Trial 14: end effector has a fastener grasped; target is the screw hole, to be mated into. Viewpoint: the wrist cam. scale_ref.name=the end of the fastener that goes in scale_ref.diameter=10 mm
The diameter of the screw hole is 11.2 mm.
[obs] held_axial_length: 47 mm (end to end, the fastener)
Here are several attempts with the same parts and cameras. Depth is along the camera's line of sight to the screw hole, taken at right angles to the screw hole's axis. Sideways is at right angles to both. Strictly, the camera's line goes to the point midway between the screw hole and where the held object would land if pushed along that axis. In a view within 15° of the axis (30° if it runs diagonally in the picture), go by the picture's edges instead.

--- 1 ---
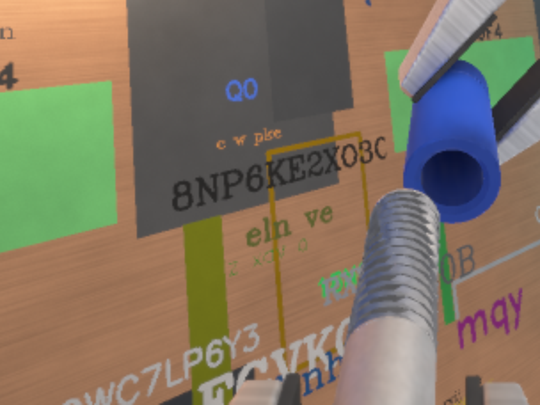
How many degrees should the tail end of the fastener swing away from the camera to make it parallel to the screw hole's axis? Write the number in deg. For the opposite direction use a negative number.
0

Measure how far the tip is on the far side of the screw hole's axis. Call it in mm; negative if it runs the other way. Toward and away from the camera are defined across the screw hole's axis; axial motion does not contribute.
-6

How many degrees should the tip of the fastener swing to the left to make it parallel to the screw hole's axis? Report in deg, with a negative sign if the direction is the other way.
0

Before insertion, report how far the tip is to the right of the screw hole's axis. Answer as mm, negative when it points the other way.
-7

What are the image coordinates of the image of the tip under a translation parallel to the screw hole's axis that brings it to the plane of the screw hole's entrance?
[413, 146]

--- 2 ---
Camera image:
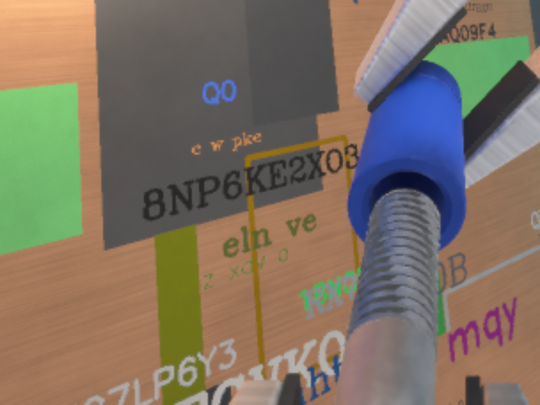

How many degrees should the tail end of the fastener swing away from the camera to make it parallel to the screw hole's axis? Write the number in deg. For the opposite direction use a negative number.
0

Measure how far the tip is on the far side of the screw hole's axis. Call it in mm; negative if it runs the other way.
0

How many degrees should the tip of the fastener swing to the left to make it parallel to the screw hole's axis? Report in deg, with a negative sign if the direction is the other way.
0

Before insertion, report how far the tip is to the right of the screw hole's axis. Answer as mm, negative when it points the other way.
0

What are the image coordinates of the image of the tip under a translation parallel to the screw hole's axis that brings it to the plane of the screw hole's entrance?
[406, 208]

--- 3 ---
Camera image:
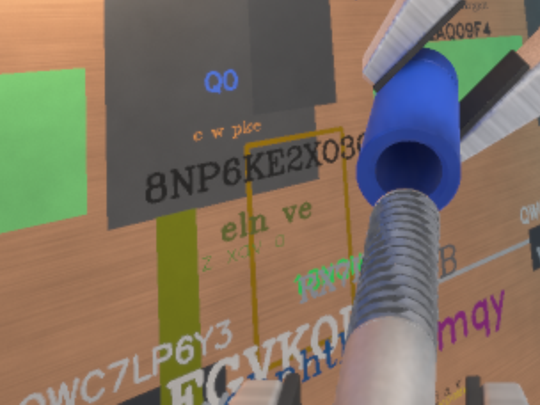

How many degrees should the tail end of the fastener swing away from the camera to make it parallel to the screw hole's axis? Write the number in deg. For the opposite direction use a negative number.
0

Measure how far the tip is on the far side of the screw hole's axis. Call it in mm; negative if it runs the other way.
-2

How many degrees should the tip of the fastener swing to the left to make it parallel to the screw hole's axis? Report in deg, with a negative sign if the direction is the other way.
0

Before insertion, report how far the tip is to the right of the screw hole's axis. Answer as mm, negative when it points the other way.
0

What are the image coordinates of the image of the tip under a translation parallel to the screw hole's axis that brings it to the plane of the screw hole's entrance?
[411, 165]

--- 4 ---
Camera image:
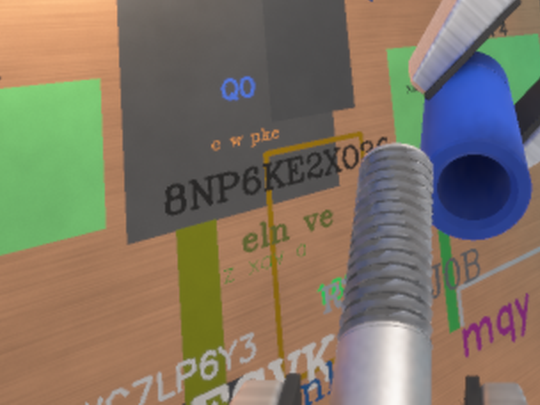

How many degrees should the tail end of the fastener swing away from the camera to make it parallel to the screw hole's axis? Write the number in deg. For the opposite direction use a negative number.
-19

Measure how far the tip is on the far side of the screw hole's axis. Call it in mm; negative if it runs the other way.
-8

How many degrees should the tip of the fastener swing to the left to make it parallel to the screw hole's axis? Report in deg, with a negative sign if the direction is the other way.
-2

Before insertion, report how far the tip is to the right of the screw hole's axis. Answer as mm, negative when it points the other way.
-11

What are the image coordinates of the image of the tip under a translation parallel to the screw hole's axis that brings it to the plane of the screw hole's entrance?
[400, 139]

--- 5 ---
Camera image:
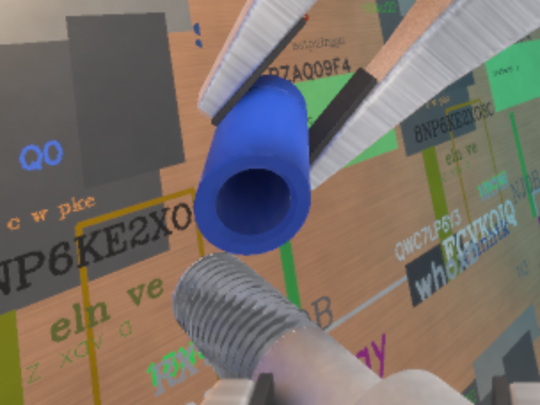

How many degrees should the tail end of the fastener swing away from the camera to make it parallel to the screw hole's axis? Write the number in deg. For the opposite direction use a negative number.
+14

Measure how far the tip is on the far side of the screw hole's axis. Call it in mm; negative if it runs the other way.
+4

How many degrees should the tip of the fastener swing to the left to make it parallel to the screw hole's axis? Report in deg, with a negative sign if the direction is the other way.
-26

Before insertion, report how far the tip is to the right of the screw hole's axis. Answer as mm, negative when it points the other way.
-4

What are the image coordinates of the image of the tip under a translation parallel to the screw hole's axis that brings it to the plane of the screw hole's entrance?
[221, 227]

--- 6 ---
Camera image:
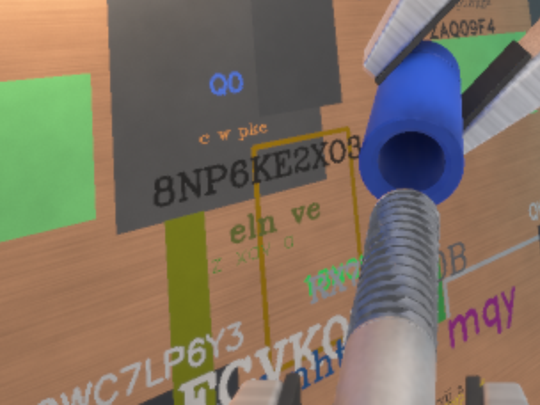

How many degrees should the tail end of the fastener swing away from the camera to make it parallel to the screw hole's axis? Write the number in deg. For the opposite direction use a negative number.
0

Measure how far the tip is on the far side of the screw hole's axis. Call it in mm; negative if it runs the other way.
0

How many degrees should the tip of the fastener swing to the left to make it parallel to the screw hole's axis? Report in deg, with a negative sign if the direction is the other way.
0

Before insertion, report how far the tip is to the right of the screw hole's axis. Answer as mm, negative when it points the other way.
0

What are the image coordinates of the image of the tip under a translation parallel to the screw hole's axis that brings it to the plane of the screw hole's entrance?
[411, 165]

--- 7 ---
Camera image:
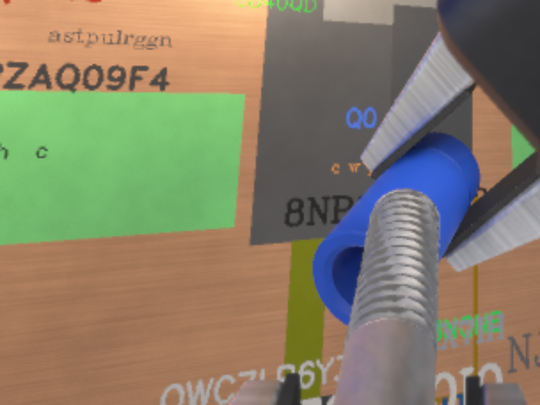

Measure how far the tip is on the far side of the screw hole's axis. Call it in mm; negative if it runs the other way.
-16

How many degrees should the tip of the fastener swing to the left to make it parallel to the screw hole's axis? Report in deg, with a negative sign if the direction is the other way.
-18

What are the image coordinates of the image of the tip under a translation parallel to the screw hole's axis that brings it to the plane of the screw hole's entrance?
[409, 211]

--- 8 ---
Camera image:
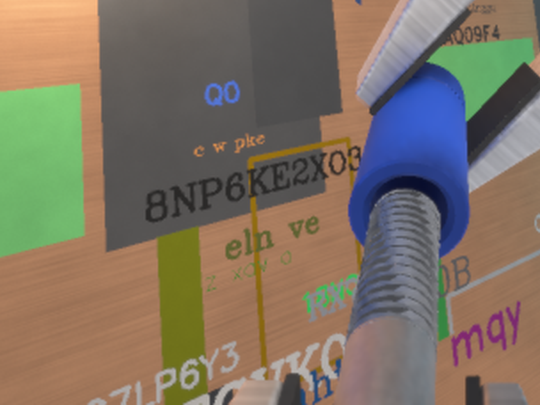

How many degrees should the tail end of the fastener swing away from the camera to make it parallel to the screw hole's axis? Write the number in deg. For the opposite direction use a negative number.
0

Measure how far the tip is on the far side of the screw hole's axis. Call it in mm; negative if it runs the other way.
0

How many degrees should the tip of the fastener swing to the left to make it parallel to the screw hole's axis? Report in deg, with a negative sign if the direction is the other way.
0

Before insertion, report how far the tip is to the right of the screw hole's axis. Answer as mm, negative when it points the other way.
0

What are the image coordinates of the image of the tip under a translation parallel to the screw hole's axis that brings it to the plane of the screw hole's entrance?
[405, 216]
